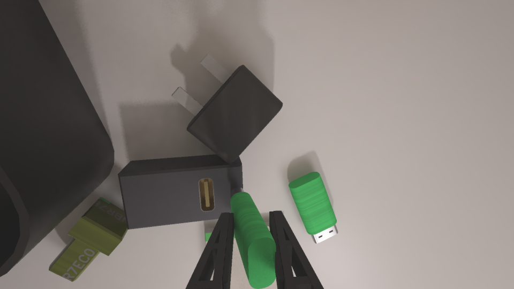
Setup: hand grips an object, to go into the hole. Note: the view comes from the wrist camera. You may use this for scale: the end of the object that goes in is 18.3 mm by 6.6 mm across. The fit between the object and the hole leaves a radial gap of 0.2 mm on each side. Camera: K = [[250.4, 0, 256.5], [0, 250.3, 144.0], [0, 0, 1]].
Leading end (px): (237, 203)
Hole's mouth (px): (206, 195)
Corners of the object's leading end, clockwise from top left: (230, 188), (243, 186), (244, 217), (232, 219)
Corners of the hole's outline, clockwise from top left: (198, 179), (212, 178), (214, 210), (201, 211)
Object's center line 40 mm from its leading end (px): (257, 251)
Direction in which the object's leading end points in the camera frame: [-0.26, -0.24, 0.94]
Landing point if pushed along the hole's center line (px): (237, 200)
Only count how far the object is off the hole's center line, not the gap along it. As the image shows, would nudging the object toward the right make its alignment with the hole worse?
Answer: Yes
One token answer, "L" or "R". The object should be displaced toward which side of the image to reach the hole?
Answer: L
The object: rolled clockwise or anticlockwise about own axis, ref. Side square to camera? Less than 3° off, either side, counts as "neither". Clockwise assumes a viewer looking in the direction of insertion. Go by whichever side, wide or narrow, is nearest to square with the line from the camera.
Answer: Clockwise
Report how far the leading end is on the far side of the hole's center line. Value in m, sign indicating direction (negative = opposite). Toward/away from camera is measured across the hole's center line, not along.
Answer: 0.0055
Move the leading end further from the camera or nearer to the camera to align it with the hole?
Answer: Nearer
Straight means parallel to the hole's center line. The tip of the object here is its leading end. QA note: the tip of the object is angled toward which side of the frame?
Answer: Left
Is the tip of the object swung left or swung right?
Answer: It's swung left.
